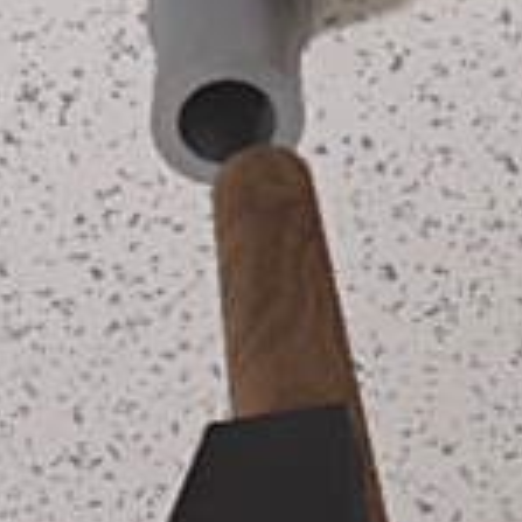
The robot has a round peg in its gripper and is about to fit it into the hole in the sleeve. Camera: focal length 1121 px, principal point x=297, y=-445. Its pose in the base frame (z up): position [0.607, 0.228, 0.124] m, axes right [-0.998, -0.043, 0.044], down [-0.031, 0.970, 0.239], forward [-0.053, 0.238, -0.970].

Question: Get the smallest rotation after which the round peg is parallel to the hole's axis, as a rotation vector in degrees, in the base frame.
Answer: [-5, 5, 0]
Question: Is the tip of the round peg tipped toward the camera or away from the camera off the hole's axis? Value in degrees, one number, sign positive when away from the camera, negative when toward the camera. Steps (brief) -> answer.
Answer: Tip at x=262, y=191
20 mm back along its center line: x=290, y=367
If it were straight, that would be at x=266, y=385
The difference has a component of 15.2 px toward the camera
At about 9.79 px/mm, that's 15.2 / 9.79 = 1.6 mm
Its back end leans asin(1.6 / 20) = 5° that way, so its tip points away from the camera
So: 5
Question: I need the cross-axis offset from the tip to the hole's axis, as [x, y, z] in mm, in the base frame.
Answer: [3.6, 1.0, 0.0]
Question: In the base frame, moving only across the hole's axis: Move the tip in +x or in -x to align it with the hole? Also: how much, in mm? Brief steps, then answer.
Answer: Move right ≈ -3.6 mm, along [-1.00, -0.03, 0.00]
Move away from the camera ≈ 0.9 mm, along [-0.03, 1.00, 0.00]
x: -3.6 × -1.0 + 0.9 × -0.03 = 3.6 mm
So: +x, 3.6 mm
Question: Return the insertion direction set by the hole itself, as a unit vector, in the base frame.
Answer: [0.00, 0.00, -1.00]
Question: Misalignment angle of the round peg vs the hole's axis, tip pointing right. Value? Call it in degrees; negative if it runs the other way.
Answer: -6
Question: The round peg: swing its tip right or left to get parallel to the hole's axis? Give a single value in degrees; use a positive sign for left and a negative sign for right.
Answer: -6
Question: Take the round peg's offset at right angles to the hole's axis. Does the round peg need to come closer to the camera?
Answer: No.
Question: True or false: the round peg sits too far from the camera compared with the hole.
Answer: False
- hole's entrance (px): x=227, y=122
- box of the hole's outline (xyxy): [177, 79, 277, 164]
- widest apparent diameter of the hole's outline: 101 px
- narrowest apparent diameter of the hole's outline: 85 px
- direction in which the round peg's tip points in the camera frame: [-0.14, -0.16, 0.98]
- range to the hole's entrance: 13.6 cm
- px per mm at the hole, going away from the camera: 7.9
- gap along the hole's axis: 10.4 mm
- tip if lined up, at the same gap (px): x=225, y=199
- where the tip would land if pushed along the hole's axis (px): x=261, y=114
